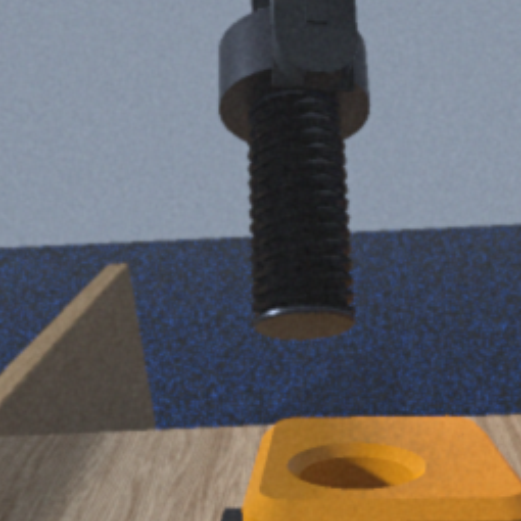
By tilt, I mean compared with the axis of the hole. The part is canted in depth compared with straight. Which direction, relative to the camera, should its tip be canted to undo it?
Away from the camera

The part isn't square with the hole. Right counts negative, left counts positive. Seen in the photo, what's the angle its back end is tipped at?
3°

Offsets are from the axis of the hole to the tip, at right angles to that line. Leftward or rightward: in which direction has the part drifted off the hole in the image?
Leftward
